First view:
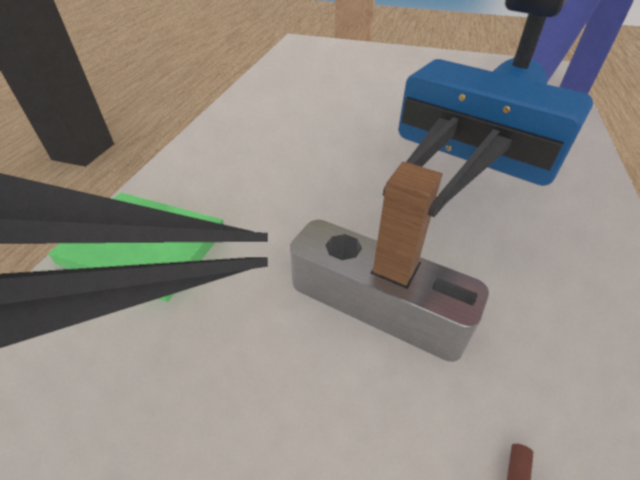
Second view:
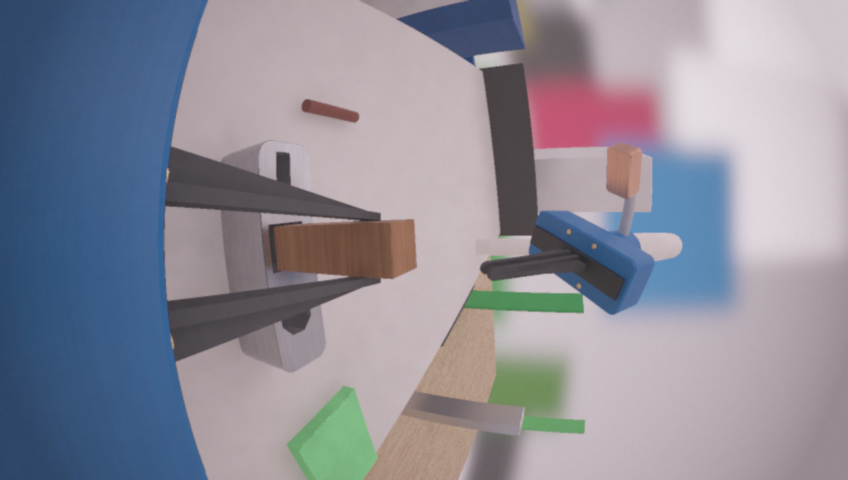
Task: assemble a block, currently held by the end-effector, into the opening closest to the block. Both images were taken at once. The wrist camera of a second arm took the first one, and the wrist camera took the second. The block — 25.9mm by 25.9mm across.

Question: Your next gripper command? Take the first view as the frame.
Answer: It's lined up and straight, so slide it straight in.

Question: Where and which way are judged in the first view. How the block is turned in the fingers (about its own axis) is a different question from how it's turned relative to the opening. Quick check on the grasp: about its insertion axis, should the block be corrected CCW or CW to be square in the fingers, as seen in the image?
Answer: CW

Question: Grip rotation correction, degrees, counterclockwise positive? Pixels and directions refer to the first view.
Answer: -7°

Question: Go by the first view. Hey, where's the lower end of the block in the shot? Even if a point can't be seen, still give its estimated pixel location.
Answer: [395, 267]

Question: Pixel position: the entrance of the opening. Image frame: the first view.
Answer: [396, 267]

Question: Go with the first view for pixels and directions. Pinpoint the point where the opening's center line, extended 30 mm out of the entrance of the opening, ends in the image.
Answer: [402, 239]

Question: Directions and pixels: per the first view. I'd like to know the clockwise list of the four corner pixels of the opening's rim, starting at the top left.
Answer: [385, 248], [421, 262], [407, 289], [369, 273]

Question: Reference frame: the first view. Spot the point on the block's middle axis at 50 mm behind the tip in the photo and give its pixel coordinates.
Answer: [406, 216]

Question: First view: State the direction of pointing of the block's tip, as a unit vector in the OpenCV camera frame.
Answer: [0.00, 0.71, 0.70]

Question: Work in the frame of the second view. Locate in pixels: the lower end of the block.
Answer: [290, 245]

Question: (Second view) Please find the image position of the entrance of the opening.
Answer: [287, 246]

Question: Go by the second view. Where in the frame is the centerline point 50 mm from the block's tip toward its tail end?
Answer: [354, 246]

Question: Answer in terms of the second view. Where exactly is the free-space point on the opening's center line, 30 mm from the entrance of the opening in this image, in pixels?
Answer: [323, 246]

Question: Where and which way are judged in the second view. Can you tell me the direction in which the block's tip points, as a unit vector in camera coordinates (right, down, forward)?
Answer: [-0.92, 0.00, 0.40]

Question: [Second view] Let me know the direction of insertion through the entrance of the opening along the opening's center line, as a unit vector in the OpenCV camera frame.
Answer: [-0.92, 0.00, 0.40]

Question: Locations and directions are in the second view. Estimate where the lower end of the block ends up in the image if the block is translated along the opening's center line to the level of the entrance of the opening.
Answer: [288, 245]

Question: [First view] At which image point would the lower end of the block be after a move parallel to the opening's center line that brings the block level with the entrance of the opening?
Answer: [395, 268]
